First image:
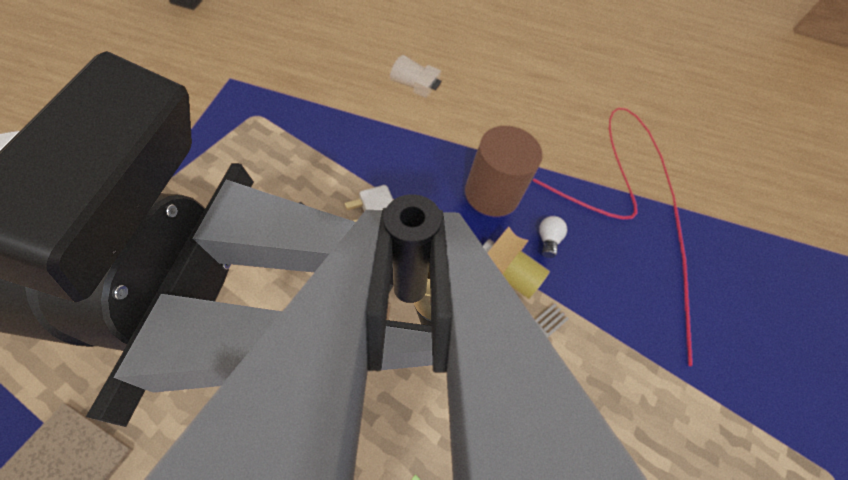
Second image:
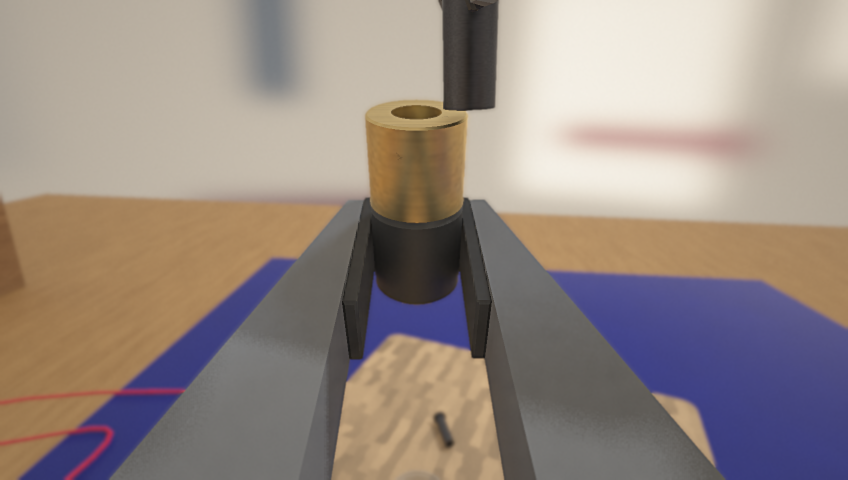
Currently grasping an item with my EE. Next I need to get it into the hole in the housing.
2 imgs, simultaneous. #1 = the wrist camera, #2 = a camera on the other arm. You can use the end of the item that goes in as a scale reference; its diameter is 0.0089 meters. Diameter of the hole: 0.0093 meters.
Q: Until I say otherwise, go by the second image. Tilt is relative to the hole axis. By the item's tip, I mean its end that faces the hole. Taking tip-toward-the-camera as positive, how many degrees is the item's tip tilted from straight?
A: 10 degrees
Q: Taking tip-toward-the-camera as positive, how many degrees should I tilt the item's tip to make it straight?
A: -10 degrees
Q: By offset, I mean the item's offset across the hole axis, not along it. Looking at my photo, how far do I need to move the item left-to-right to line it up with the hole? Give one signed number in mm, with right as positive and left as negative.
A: -9 mm
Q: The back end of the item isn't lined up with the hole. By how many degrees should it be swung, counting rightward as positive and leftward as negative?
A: +2°
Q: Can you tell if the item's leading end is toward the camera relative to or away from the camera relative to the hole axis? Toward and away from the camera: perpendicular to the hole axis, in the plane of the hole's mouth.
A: Toward
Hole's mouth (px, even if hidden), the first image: (435, 265)
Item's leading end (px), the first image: (410, 288)
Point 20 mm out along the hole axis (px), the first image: (426, 224)
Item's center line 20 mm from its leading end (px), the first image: (411, 248)
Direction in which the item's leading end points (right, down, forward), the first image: [-0.04, 0.55, 0.83]
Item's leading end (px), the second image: (469, 108)
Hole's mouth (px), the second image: (416, 111)
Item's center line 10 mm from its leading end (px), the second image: (469, 43)
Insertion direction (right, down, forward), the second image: [-0.01, 0.85, 0.53]
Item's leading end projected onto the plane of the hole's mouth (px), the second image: (468, 120)
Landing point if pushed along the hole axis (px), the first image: (411, 291)
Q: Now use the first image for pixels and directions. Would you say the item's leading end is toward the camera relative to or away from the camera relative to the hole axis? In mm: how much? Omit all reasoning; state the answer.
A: 6 mm toward
